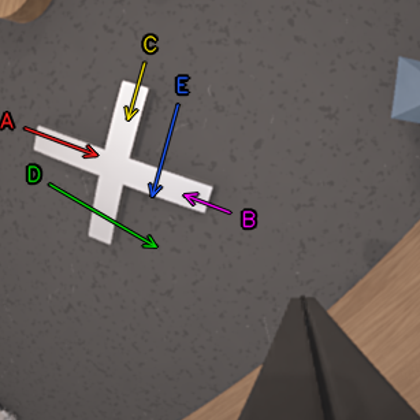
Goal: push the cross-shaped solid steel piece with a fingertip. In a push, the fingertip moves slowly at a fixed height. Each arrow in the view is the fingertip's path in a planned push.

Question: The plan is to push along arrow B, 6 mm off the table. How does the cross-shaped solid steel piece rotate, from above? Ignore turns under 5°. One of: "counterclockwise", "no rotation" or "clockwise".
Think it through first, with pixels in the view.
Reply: The push goes from (230, 212) to (185, 195).
In the view, it goes mostly left.
The center of mass is at (116, 165).
The push's line passes through the center of mass.
Pushing left, through the center of mass, slides it with almost no turn.
Answer: no rotation
